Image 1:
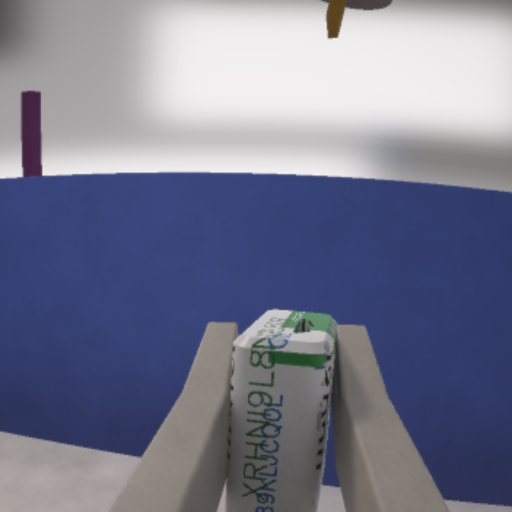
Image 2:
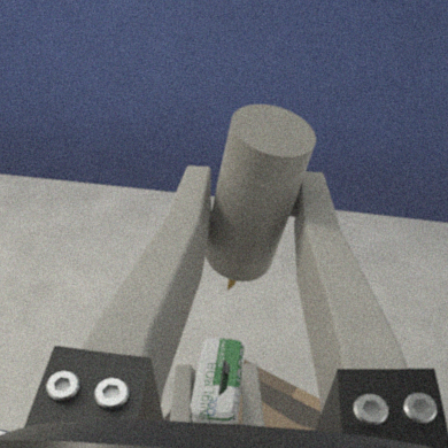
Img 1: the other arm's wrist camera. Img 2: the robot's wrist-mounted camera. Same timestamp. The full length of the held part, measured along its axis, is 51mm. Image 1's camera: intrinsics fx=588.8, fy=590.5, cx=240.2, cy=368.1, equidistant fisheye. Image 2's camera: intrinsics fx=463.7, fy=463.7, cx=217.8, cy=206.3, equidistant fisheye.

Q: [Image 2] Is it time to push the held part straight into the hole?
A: No. Swing the held part's back end 10° to the left and 4° away from the viewer, pivoting on its leading end. Roll it 2° clockwise, as seen from its back end. Move the held part 2.1 mm to the left and 0.9 mm toward the viewer. Then slide it straight in.
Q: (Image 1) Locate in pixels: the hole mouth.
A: (304, 326)
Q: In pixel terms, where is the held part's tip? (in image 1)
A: (332, 29)
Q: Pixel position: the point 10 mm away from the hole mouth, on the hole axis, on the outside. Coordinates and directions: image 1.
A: (308, 275)
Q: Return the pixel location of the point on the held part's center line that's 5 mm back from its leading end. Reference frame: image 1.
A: (337, 7)
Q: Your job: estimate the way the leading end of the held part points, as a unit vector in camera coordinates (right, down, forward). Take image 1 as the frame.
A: [-0.22, 0.92, 0.31]
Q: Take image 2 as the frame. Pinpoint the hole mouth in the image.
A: (224, 377)
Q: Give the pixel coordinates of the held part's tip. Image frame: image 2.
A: (232, 271)
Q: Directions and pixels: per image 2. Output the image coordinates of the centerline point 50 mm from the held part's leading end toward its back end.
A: (272, 132)
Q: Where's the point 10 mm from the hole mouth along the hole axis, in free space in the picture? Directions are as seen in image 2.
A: (224, 364)
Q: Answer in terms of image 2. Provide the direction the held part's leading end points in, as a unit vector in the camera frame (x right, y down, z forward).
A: [-0.17, 0.74, 0.65]
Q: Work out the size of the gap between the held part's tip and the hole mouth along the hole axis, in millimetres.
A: 59.7 mm
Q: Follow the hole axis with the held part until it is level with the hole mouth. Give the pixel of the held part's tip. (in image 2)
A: (230, 375)
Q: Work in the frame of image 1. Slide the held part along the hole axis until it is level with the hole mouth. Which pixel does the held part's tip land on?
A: (315, 326)
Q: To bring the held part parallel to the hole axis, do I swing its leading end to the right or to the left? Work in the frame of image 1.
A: right
